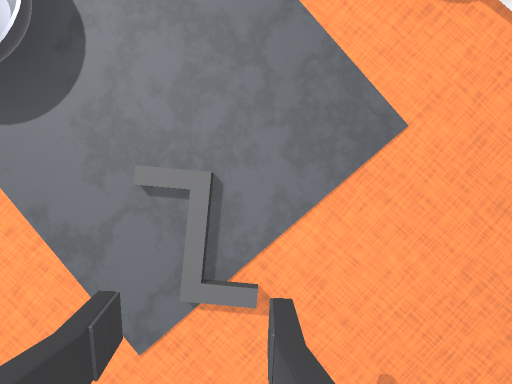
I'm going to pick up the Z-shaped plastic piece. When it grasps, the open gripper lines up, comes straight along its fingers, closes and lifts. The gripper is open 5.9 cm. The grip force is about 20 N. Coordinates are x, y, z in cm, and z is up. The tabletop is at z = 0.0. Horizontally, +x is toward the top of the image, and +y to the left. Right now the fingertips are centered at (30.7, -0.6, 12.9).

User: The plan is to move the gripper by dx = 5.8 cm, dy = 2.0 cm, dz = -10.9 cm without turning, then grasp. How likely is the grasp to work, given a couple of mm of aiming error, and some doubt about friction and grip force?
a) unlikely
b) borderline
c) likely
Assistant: a

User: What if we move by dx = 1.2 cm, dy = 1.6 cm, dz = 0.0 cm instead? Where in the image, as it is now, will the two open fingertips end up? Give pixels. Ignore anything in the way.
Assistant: (82, 285) and (228, 291)

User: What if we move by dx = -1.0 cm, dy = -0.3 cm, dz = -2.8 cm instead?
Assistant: (152, 316) and (273, 322)

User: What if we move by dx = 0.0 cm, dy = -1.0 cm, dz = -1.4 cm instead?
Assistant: (155, 305) and (289, 310)

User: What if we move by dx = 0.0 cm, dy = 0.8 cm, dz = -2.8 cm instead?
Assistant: (129, 295) and (250, 300)

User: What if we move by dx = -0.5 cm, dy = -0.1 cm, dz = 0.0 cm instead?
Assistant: (123, 329) and (270, 335)

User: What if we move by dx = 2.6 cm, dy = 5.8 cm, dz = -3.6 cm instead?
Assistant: (38, 239) and (153, 244)

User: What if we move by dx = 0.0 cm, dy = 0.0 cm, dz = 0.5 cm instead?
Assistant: (116, 320) and (268, 326)
